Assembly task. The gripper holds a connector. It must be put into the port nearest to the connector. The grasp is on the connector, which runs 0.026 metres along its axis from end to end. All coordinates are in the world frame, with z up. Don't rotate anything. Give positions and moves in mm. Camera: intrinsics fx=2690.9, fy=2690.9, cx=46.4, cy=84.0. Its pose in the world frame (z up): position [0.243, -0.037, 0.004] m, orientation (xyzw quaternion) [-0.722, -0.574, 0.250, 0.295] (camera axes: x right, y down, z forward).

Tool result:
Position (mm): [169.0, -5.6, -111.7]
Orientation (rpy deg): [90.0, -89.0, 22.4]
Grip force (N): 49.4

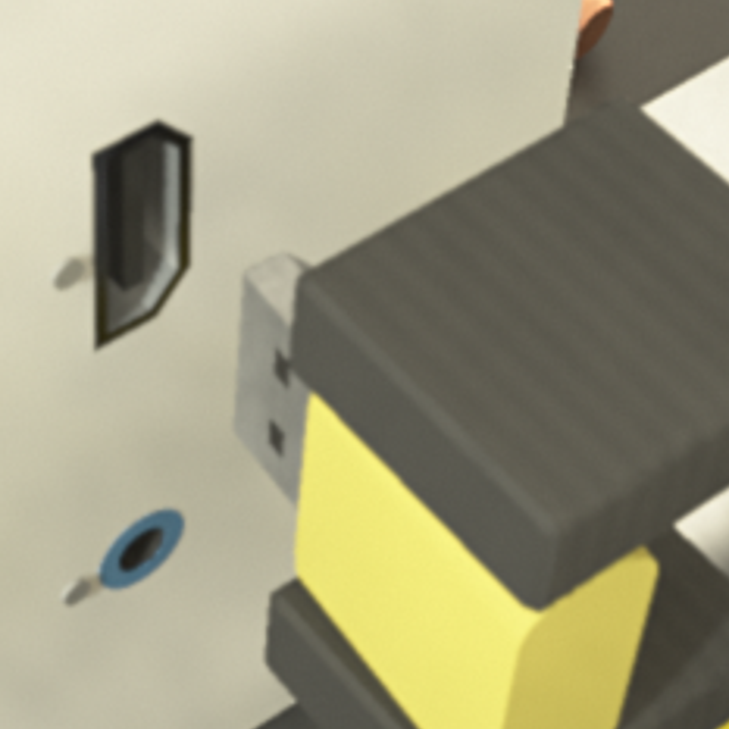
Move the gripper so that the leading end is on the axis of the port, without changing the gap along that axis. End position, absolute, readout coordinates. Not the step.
[170.4, -9.0, -106.8]
